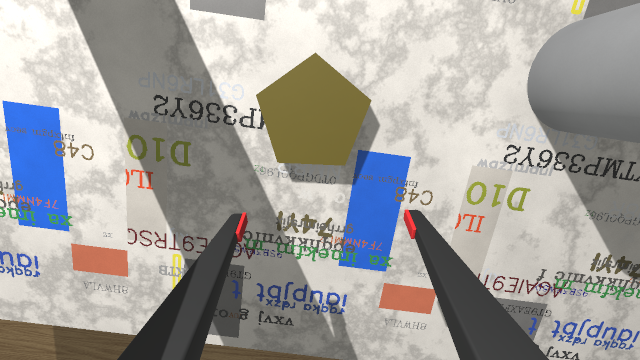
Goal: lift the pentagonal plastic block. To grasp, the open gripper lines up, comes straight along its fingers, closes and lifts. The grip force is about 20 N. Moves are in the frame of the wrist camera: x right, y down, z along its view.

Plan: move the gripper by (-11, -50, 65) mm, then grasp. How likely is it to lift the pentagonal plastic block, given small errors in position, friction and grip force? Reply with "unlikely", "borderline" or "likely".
borderline

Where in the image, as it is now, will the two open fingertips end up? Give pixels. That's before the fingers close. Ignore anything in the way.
(253, 131) and (360, 129)

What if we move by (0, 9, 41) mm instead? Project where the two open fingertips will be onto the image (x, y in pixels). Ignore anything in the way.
(263, 223) and (384, 221)

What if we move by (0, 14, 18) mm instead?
(255, 239) and (394, 237)
